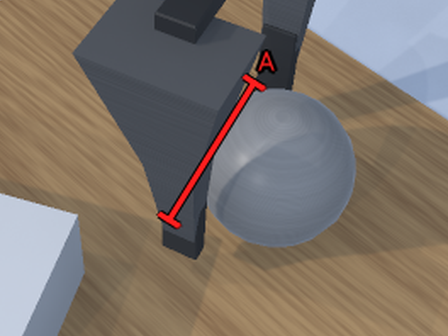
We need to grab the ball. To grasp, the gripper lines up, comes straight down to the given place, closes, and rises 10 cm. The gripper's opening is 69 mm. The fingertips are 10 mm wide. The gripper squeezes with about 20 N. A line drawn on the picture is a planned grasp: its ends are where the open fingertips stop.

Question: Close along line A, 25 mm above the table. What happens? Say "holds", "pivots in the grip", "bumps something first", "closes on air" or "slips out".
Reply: slips out
